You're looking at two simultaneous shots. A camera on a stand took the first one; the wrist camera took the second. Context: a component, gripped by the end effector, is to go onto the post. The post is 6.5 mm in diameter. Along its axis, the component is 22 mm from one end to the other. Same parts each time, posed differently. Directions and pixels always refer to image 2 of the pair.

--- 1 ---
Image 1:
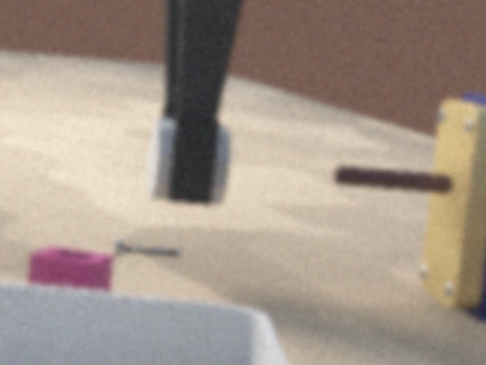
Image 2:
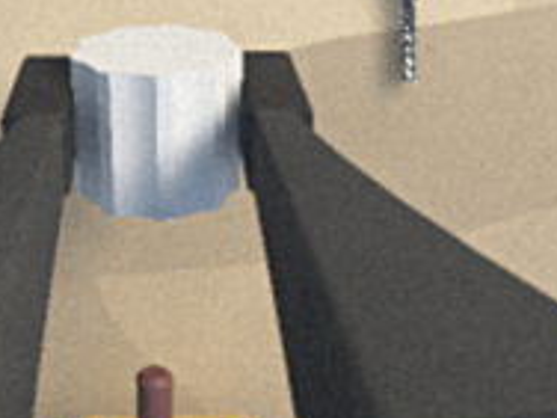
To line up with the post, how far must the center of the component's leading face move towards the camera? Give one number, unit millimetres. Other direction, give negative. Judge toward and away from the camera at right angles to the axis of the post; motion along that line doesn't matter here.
0.4

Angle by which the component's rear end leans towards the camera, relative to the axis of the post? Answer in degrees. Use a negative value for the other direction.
0

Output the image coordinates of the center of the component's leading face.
[158, 185]

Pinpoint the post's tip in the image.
[154, 372]

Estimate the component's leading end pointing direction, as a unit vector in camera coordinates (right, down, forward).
[0.01, 0.94, 0.35]

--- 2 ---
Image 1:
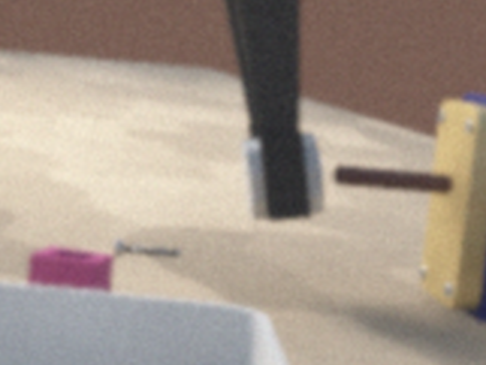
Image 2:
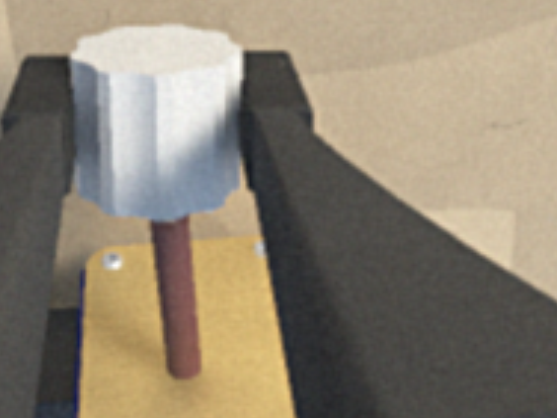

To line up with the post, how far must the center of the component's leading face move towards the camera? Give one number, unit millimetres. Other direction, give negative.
-0.2

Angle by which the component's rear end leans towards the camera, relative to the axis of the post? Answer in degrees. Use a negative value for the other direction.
-12

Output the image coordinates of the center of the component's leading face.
[158, 185]

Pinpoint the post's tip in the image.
[168, 212]

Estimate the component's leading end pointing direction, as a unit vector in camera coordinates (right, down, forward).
[0.01, 0.94, 0.35]

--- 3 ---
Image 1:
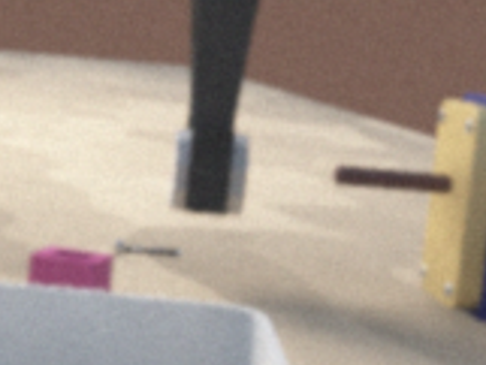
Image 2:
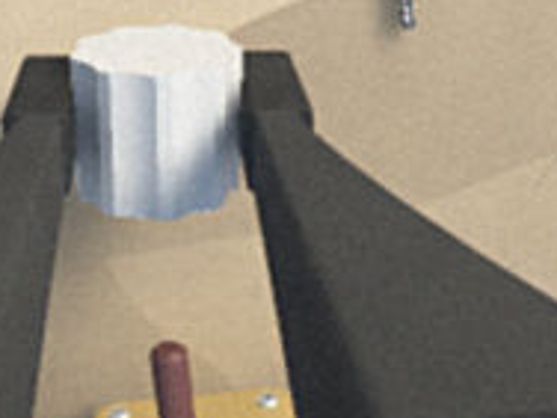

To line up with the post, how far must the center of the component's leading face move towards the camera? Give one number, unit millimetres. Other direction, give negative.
3.1

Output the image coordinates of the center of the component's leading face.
[158, 185]

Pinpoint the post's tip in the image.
[167, 347]

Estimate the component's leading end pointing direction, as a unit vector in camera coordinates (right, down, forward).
[0.01, 0.94, 0.35]

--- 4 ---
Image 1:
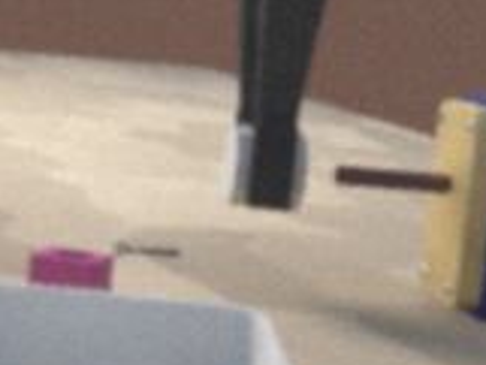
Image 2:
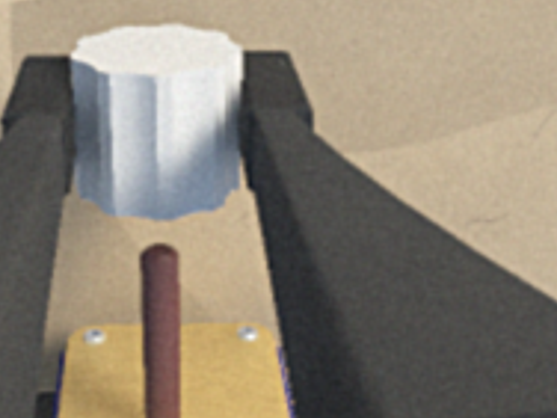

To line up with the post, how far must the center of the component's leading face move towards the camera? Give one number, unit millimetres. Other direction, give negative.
0.0

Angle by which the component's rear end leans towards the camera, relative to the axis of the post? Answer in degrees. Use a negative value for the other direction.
0

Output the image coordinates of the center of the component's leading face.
[158, 185]

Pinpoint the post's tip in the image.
[159, 249]

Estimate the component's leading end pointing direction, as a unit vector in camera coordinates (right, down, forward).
[0.01, 0.94, 0.35]

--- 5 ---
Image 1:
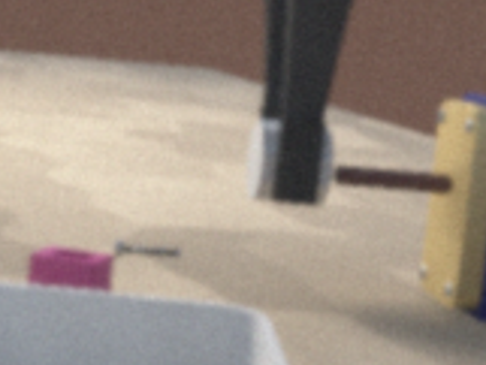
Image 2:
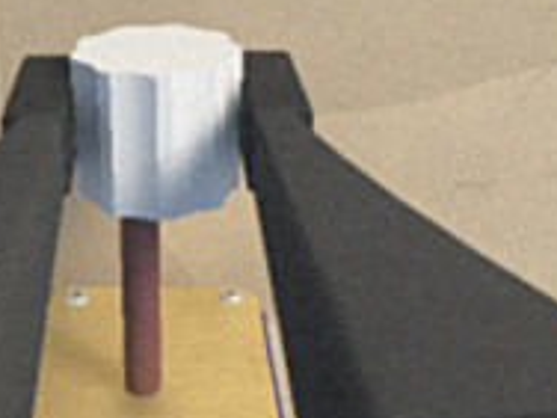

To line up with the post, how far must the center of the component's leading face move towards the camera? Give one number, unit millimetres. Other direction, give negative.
-2.0

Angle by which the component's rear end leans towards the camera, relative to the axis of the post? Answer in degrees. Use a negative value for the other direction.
0

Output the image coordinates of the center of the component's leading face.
[158, 185]

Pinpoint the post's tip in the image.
[139, 197]

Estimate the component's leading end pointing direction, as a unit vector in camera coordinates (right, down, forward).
[0.01, 0.94, 0.35]
